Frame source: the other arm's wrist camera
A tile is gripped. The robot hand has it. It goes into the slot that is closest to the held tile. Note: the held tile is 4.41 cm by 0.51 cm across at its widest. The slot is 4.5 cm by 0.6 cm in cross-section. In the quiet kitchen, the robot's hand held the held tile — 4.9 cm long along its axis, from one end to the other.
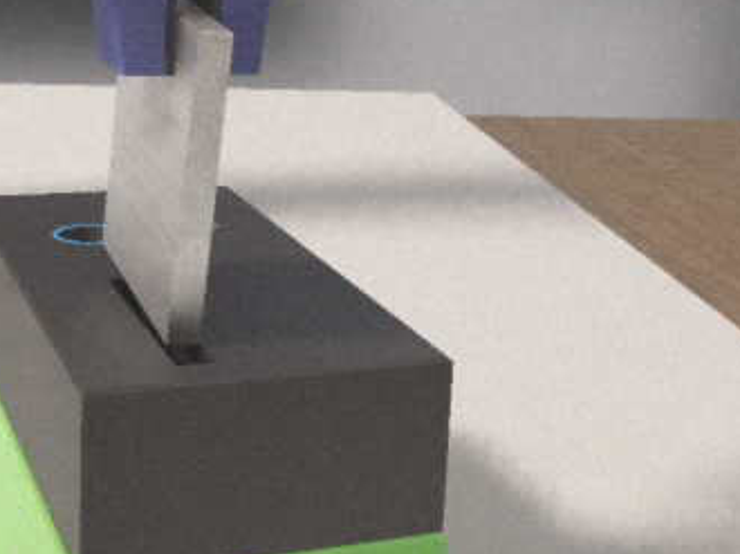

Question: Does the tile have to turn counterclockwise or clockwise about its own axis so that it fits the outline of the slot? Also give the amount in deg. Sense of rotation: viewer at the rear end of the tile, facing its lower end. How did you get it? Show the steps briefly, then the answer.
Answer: Across its lower end, its midline runs from [131, 290] to [162, 290]
Matched to the slot, that would run from [131, 290] to [162, 290]
So it's rolled about 0°
So: 0°
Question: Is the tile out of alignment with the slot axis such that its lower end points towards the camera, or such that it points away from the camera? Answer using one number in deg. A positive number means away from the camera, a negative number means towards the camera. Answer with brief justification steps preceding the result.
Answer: Lower end at [147, 290]
30 mm back along its center line: [164, 115]
If it were straight, that would be at [151, 111]
The difference has a component of 2.6 px towards the camera
At about 1.13 px/mm, that's 2.6 / 1.13 = 2.3 mm
Its rear end leans asin(2.3 / 30) = 4° that way, so its lower end points away from the camera
So: 4
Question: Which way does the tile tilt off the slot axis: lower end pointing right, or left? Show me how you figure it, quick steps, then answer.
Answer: Lower end at [147, 290]
30 mm back along its center line: [164, 115]
If it were straight, that would be at [151, 111]
The difference has a component of 13.5 px right
At about 6.31 px/mm, that's 13.5 / 6.31 = 2.1 mm
Its rear end leans asin(2.1 / 30) = 4° that way, so its lower end points left
So: Left
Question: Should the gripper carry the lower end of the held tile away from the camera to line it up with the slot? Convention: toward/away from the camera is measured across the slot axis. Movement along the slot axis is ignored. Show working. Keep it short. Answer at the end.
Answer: Lower end at [147, 290], slot at [157, 317]
Gap along the axis ≈ 2.3 mm
Pushed straight in, it lands at [146, 304]
Its miss has a component of 13.6 px away from the camera
Scale that way ≈ 1.9 px/mm
Offset = 13.6 / 1.9 = 7.2 mm
So: No
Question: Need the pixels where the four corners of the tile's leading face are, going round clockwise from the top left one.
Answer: [102, 243], [130, 243], [198, 344], [166, 346]
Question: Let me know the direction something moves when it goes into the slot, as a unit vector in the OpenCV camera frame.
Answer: [-0.05, 0.98, 0.19]
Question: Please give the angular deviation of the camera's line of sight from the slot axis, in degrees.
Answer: 72
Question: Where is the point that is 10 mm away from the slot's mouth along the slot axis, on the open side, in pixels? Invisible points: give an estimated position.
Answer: [158, 257]
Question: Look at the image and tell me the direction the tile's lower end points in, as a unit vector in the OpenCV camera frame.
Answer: [-0.13, 0.96, 0.25]
